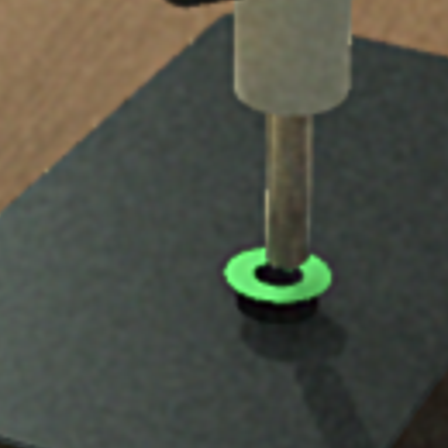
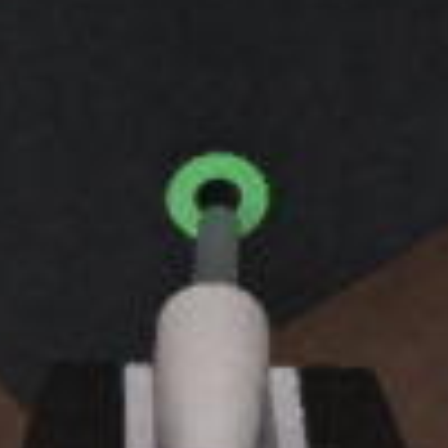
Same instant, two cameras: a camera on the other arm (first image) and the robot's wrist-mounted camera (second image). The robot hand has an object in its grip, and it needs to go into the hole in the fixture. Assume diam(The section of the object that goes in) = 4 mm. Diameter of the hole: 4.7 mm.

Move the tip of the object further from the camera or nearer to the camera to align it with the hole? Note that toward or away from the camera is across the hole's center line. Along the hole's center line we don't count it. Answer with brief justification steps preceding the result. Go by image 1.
Image 1: leading end at [287, 261], hole at [278, 274]
Image 2: leading end at [218, 221], hole at [217, 198]
Let g be the gap along the axis, d the offset away from image 1's camera, and s the offset to the right in image 1
s ≈ 0.7 mm
In image 1 it looks 1.2 mm out along the axis: 0.87 g + 0.5 d = 1.2
In image 2 it looks 2.2 mm out along the axis: 0.48 g - 0.69 d + 0.54 s = 2.2
Solving: g = 2.1 mm, d = -1.2 mm
Answer: further
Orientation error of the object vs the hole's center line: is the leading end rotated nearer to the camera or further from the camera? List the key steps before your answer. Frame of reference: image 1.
If it were straight, the object would be seen about 61° from end-on
It's seen about 56° from end-on
Its back end leans 61 - 56 = 5° nearer to the camera, so its leading end points further from the camera
Answer: further
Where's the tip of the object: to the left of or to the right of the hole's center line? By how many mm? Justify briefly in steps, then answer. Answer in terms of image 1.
Leading end at [287, 261], hole at [278, 274]
Gap along the axis ≈ 2.1 mm
Pushed straight in, it lands at [286, 281]
Its miss has a component of 8.0 px to the right
Scale that way ≈ 11.11 px/mm
Offset = 8.0 / 11.11 = 0.7 mm
Answer: right, 0.7 mm
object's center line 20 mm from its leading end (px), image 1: [291, 66]
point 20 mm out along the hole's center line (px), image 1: [291, 73]
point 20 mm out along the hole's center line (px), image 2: [228, 307]
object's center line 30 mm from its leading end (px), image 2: [208, 411]
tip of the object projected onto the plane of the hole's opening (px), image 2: [217, 210]
